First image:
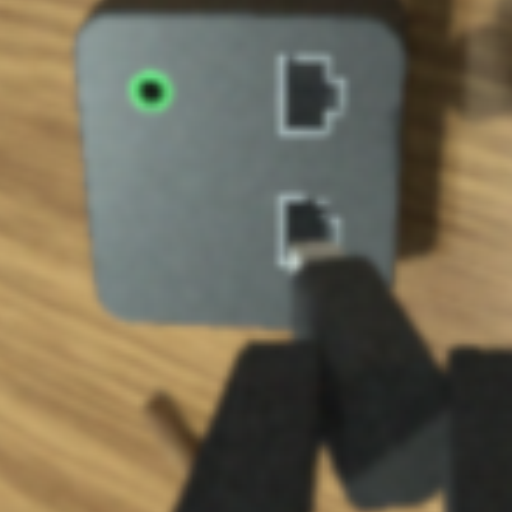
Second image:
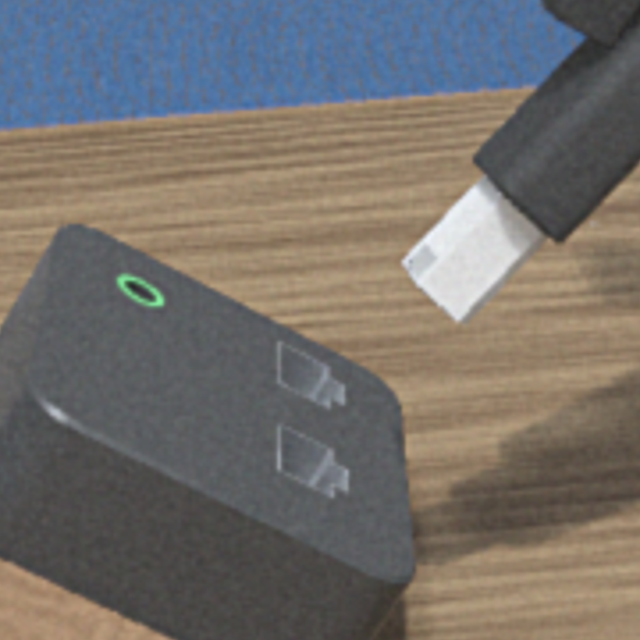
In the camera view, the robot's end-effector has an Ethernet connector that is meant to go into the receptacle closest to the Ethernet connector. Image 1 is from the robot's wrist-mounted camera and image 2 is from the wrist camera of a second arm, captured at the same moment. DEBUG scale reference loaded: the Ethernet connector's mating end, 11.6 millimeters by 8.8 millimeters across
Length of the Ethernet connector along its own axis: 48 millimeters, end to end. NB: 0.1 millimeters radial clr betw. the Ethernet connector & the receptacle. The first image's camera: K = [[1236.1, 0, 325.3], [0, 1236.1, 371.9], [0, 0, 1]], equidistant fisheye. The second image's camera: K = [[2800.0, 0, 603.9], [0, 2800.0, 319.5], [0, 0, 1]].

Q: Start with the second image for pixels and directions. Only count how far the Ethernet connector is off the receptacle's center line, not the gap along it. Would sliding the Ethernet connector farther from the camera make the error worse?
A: Yes
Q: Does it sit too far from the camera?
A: Yes.
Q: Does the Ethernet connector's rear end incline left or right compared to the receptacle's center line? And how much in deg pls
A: 10.8° right
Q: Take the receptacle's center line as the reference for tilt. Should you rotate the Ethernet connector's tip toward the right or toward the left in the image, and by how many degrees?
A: Toward the right, 10.8°
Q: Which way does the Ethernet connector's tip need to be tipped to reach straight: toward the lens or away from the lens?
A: Away from the lens, by 14.4°.
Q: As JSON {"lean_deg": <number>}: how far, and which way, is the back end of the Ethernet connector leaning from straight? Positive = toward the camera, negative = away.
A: {"lean_deg": -14.4}
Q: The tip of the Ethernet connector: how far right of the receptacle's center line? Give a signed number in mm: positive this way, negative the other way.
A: +2
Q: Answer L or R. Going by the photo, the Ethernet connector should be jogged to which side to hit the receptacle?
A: L
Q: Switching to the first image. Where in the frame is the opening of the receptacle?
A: [303, 232]
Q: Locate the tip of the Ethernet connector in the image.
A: [313, 280]
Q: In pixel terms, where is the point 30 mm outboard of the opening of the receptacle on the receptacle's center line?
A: [288, 338]
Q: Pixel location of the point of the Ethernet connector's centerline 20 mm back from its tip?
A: [342, 336]
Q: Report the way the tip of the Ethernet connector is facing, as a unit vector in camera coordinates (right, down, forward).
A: [-0.19, -0.42, 0.89]
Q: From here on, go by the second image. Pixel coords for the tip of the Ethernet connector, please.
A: [428, 292]
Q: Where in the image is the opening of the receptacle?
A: [305, 460]
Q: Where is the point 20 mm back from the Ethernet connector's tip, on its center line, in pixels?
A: [542, 172]
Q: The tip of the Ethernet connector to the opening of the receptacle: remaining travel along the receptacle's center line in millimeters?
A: 24 mm
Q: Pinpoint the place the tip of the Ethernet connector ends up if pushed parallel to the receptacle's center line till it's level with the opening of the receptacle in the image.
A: [327, 448]
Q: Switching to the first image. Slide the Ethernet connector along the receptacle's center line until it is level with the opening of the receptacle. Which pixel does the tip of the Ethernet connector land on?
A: [323, 199]
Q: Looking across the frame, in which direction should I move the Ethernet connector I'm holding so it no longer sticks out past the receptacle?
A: To the left.
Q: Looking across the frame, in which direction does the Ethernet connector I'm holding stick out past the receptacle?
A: To the right.
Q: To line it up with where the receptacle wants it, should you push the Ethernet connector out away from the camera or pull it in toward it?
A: Push out
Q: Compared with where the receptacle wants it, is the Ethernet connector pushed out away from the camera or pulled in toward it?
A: Pulled in
